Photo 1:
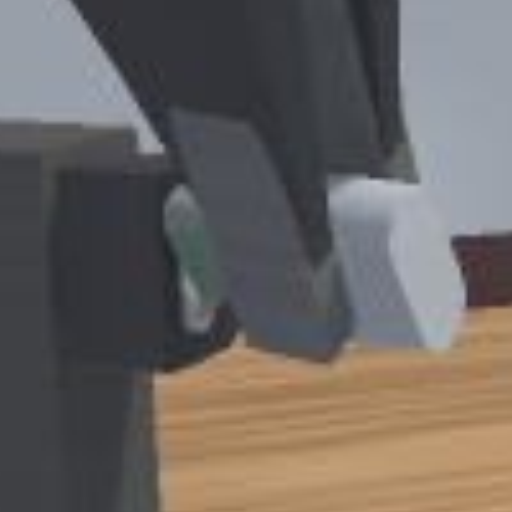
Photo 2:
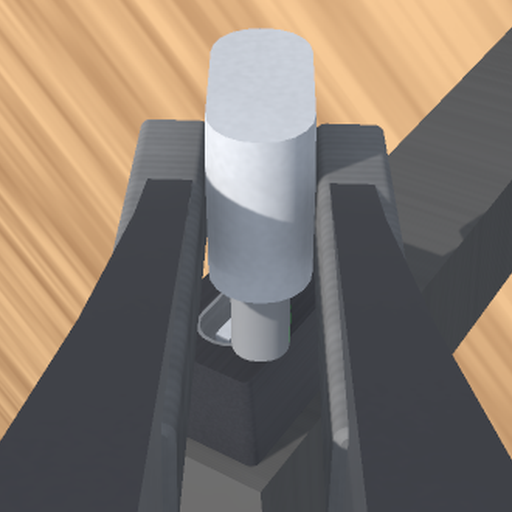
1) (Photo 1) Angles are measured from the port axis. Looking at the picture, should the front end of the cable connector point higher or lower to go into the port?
lower
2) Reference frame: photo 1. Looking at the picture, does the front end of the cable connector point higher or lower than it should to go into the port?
higher
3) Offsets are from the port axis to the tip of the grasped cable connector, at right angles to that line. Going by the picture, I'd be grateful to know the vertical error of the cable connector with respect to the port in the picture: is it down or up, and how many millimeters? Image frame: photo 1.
Up, 2 mm
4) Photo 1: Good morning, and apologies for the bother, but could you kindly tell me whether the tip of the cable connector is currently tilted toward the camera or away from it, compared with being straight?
Away
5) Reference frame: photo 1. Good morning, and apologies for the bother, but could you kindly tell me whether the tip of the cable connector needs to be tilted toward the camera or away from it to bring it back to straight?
Toward
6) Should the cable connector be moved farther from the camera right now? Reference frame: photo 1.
Yes
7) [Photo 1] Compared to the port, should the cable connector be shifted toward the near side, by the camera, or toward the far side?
Toward the far side, 4 mm.
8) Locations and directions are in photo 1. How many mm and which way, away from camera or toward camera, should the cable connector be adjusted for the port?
4 mm away from the camera.
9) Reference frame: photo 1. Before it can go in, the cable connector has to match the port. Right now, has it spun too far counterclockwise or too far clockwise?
counterclockwise
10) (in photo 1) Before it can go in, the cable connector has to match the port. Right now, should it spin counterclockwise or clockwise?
clockwise
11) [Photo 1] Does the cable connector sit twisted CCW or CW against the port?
It sits twisted 32.9° CCW.
